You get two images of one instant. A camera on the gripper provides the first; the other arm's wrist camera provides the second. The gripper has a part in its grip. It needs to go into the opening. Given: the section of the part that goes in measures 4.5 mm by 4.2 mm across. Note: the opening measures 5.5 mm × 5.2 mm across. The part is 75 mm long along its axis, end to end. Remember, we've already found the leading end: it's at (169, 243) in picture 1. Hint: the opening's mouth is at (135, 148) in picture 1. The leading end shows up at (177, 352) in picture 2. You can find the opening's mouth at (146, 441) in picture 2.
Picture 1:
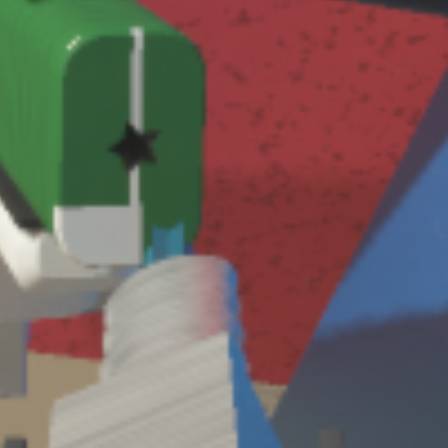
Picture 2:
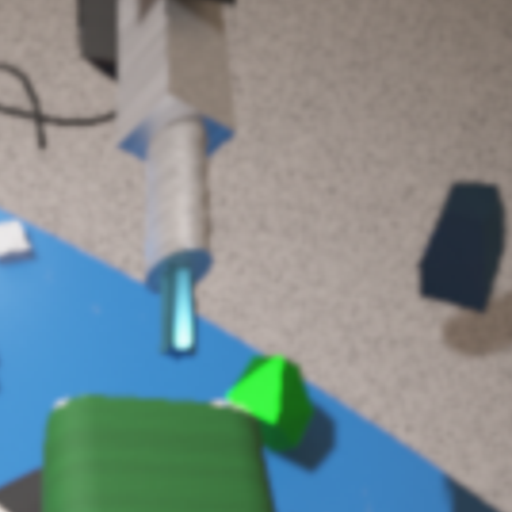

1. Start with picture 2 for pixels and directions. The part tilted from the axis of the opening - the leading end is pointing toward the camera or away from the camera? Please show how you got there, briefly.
Leading end at (177, 352)
50 mm back along its center line: (173, 81)
If it were straight, that would be at (135, 139)
The difference has a component of 57.5 px toward the camera
At about 5.42 px/mm, that's 57.5 / 5.42 = 10.6 mm
Its tail end leans asin(10.6 / 50) = 12° that way, so its leading end points away from the camera
=> away

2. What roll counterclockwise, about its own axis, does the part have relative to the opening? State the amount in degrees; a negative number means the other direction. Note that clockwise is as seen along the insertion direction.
+26

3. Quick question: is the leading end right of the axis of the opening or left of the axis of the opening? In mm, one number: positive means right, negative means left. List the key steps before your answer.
Leading end at (177, 352), opening at (146, 441)
Gap along the axis ≈ 14.1 mm
Pushed straight in, it lands at (192, 442)
Its miss has a component of 45.7 px right
Scale that way ≈ 9.08 px/mm
Offset = 45.7 / 9.08 = 5.0 mm
=> +5.0

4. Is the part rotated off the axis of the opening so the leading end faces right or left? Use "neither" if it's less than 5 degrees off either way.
left

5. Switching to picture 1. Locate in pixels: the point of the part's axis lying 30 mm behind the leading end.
(173, 395)

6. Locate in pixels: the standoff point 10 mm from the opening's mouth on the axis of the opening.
(162, 174)

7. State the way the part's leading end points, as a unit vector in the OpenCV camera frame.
[-0.01, -0.25, 0.97]

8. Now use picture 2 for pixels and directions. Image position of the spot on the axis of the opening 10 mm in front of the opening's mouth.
(138, 375)

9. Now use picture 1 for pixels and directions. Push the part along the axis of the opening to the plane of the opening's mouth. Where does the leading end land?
(131, 201)

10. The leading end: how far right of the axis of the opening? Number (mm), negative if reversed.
-0.5
